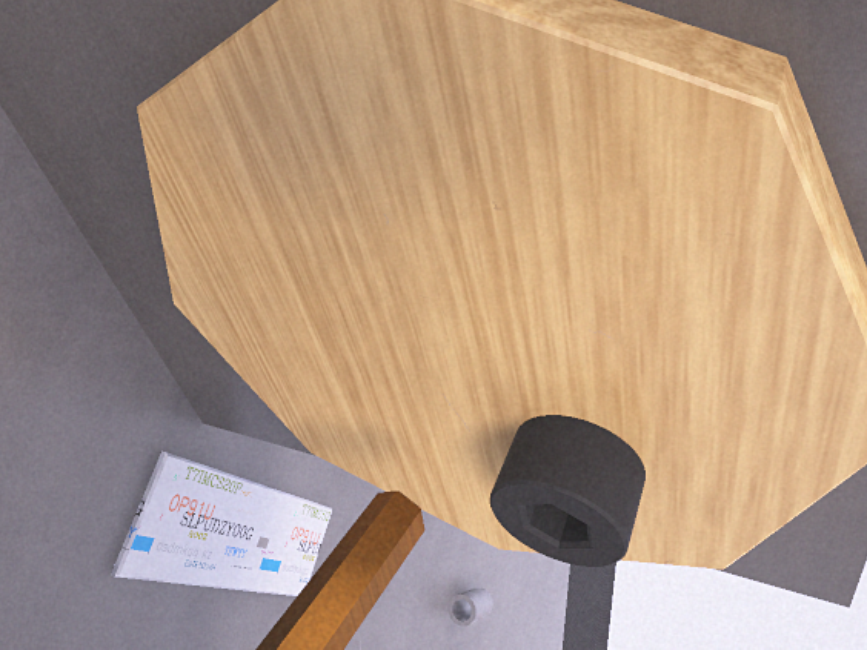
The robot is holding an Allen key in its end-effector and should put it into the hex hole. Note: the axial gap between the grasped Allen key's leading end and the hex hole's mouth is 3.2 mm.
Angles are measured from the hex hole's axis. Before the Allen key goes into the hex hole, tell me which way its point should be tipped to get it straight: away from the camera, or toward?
Toward
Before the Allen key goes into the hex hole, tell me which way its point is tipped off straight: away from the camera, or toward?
Away
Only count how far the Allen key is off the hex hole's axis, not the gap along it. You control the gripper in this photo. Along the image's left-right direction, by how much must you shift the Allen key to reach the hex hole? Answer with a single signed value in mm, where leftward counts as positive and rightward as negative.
-19.2 mm
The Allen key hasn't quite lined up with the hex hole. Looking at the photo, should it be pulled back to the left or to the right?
It should be pulled back to the right.
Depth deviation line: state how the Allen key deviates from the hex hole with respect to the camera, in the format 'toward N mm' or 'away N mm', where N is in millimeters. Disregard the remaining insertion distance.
away 8.3 mm
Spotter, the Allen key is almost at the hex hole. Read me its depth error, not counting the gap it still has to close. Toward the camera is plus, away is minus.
-8.3 mm
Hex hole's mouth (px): (555, 527)
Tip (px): (403, 508)
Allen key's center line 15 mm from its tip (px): (340, 595)
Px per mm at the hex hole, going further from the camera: 3.8
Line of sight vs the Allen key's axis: 60.1°
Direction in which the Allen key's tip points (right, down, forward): [0.53, -0.51, 0.68]
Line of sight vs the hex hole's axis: 62.2°
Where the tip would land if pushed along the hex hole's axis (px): (412, 489)
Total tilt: 10.4°
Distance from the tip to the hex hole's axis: 20.9 mm
